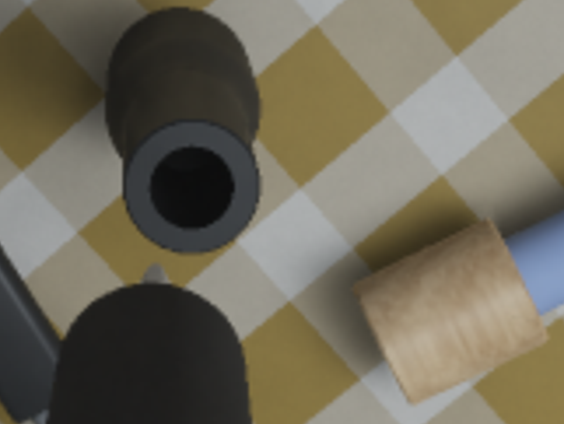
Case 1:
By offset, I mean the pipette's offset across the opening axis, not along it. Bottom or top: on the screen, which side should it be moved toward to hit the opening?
top
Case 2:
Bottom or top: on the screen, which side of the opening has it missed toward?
bottom
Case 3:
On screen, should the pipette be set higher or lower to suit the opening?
higher
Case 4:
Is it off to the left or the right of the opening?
left
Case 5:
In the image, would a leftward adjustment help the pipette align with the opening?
No
